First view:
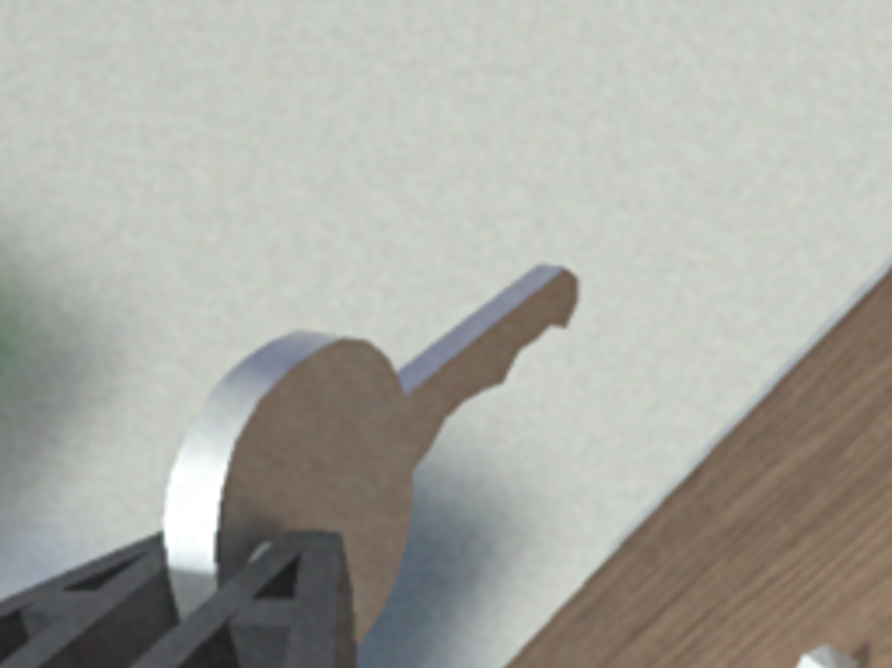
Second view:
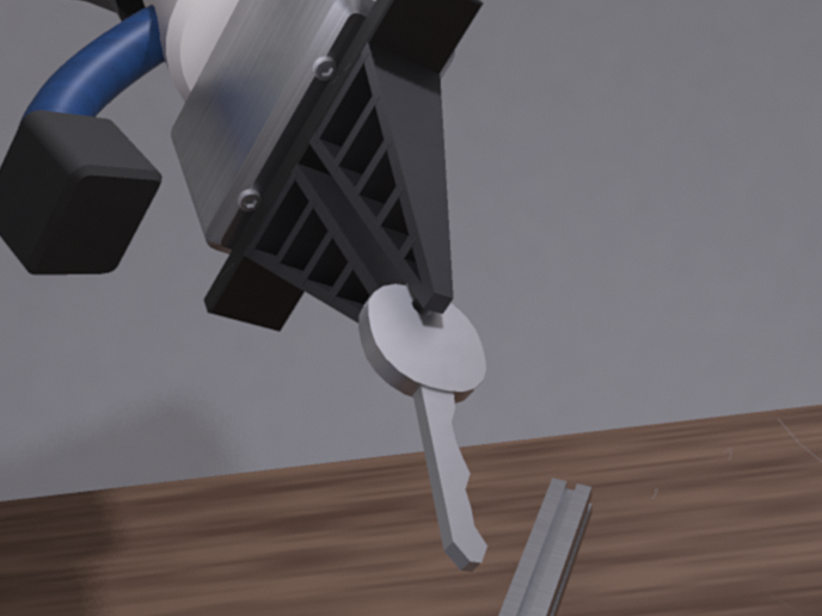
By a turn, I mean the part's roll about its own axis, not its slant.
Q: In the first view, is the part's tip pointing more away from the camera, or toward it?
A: away
